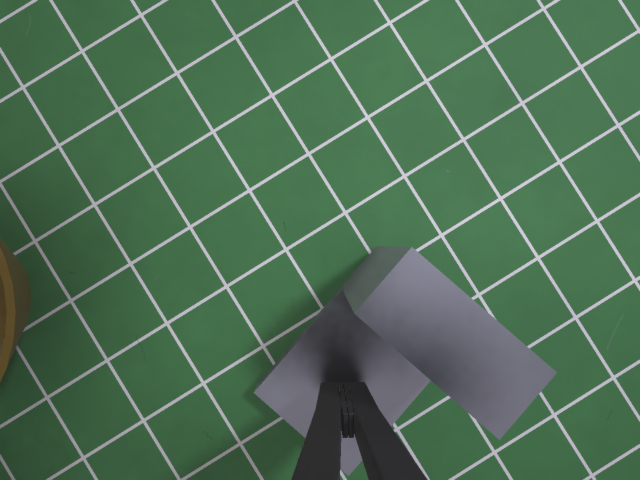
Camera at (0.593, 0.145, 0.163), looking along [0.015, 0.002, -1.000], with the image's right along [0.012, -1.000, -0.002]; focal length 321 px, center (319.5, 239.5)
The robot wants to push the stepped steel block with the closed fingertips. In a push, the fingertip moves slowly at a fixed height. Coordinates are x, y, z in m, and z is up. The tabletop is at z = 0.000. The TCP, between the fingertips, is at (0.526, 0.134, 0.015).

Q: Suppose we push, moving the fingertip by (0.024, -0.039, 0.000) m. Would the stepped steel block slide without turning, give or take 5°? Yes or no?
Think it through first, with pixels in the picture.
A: The push goes from (343, 392) to (428, 341).
In the picture, it goes mostly right.
The center of mass is at (398, 337). Projected to the push's height, it's at (394, 332).
The push's line passes below the center of mass.
Pushing right, below the center of mass, turns it counterclockwise.
Answer: No

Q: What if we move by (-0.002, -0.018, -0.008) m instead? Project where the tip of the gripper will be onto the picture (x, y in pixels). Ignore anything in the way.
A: (378, 389)
